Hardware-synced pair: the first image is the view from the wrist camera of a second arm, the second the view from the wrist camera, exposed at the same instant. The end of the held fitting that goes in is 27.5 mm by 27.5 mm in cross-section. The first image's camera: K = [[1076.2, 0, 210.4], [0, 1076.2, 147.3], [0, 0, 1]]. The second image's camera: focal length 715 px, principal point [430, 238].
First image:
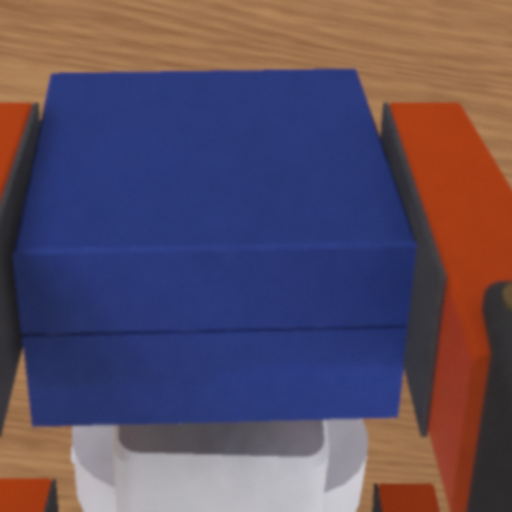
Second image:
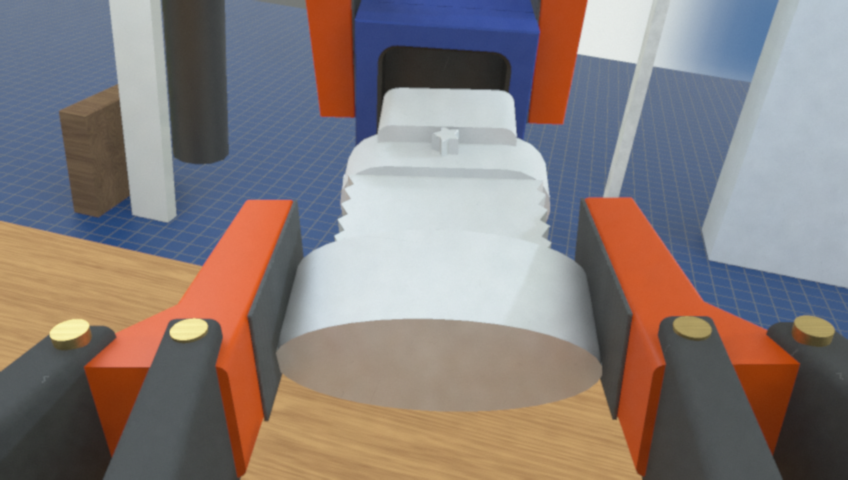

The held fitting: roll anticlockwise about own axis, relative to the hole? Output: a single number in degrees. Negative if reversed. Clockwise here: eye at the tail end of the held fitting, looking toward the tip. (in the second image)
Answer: 3
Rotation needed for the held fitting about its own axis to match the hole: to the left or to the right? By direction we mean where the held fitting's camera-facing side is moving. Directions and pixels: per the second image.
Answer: Right
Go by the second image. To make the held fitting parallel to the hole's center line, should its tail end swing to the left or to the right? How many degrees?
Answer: Right, 1°
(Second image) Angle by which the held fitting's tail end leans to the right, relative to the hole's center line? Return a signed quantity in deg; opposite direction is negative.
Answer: -1
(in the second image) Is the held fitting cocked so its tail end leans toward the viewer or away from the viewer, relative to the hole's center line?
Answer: Away
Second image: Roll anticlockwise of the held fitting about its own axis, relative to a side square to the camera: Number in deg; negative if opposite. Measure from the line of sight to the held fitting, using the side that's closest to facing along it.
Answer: 1
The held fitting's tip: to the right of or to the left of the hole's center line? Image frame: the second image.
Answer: Right
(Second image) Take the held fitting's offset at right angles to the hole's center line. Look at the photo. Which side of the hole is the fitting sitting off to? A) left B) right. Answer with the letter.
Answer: B
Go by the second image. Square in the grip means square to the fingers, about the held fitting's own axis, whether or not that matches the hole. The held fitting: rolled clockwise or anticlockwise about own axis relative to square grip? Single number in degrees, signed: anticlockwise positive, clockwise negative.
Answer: -1
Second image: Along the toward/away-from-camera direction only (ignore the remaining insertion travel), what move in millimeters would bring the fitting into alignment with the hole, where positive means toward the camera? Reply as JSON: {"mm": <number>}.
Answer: {"mm": 1.5}
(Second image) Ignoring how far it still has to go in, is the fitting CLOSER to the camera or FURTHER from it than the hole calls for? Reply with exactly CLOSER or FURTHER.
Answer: FURTHER
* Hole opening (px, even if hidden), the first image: [209, 309]
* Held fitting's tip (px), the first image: [222, 374]
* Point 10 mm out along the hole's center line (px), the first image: [209, 369]
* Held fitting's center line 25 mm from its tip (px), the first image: [218, 488]
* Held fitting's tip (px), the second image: [447, 140]
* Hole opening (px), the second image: [441, 111]
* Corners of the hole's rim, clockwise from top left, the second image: [382, 48], [509, 57], [494, 167], [379, 160]
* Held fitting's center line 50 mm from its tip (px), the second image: [440, 307]
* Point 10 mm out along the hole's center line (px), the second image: [440, 130]
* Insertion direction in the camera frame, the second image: [0.03, -0.58, 0.81]
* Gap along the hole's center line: 12.1 mm
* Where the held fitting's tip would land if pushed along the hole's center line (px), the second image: [448, 116]
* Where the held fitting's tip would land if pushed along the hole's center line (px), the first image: [222, 302]
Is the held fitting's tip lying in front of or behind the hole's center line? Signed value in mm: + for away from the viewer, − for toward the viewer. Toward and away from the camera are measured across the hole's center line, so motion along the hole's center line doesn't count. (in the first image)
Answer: 1.5
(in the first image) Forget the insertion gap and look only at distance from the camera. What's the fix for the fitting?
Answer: Move it toward the camera.
